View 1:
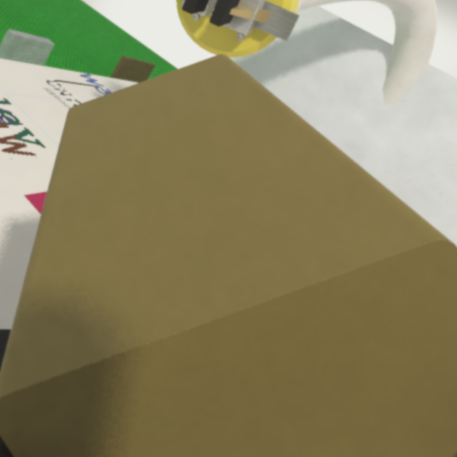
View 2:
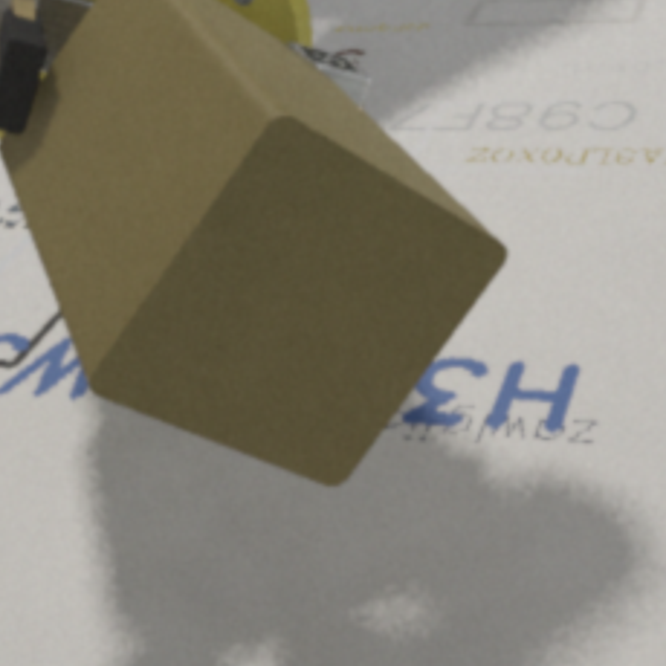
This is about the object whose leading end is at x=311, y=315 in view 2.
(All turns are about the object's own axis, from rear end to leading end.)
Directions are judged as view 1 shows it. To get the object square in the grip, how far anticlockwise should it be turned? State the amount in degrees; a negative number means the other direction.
-18
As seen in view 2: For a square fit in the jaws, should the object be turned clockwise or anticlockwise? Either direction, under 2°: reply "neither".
Anticlockwise
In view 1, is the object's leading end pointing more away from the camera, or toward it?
Away
